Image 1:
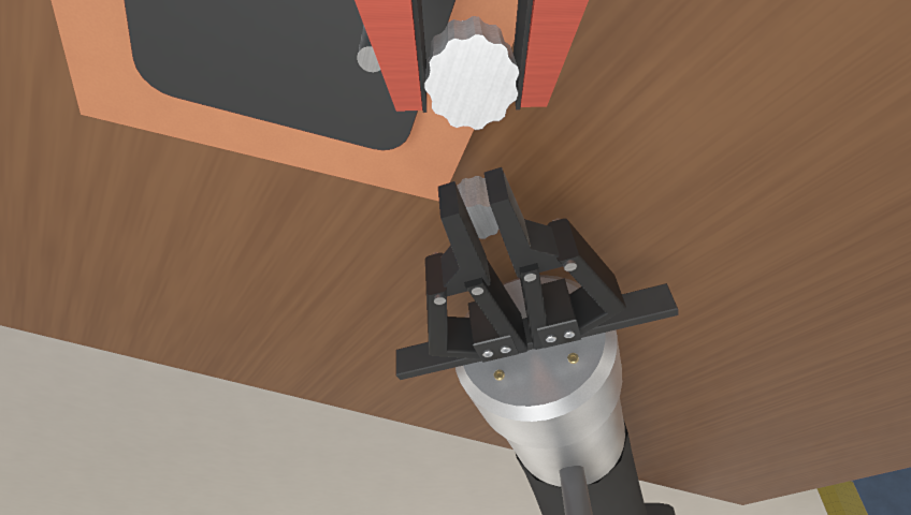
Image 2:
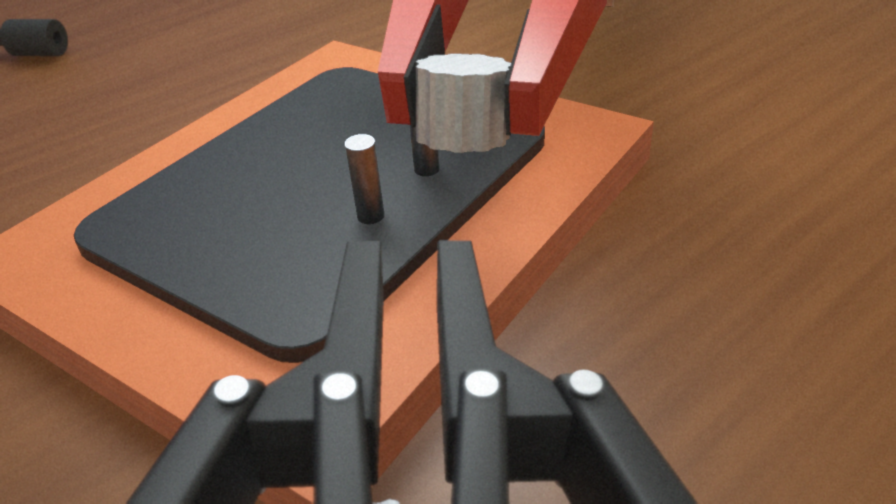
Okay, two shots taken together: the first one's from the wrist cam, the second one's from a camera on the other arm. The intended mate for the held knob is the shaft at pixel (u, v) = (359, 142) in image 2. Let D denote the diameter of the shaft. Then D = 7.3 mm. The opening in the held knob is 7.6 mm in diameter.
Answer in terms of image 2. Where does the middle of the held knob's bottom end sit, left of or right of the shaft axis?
right
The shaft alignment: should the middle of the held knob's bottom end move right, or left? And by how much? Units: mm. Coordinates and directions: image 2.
25 mm left
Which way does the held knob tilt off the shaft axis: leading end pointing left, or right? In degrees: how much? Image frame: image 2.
5.2° left
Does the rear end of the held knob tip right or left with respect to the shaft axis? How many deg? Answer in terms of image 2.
5.2° right
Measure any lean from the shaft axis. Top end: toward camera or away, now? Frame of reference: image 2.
away
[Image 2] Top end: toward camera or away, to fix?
toward
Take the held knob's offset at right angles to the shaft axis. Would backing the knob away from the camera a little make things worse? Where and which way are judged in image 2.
No
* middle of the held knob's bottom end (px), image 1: (469, 62)
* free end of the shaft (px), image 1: (371, 59)
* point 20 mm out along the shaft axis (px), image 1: (363, 105)
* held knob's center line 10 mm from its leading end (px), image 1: (471, 74)
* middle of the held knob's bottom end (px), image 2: (462, 137)
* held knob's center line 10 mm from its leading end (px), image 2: (463, 95)
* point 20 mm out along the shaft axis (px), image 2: (348, 66)
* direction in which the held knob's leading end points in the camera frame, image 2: [-0.01, 0.90, 0.44]
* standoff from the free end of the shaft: 3 mm
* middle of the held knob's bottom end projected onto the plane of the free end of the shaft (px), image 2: (463, 149)
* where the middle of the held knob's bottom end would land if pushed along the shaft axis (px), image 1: (469, 55)
